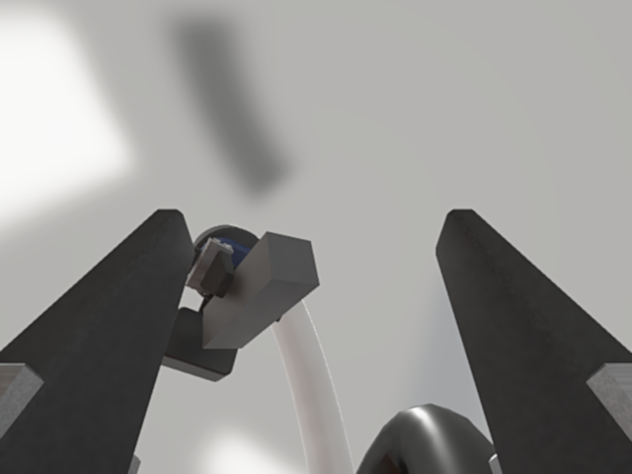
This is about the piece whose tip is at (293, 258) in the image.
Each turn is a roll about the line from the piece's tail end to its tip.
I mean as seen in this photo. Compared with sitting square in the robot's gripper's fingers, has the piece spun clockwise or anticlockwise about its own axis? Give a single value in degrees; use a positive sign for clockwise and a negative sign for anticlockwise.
-18
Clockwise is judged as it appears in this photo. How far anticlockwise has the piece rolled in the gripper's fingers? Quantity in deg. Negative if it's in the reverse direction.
18
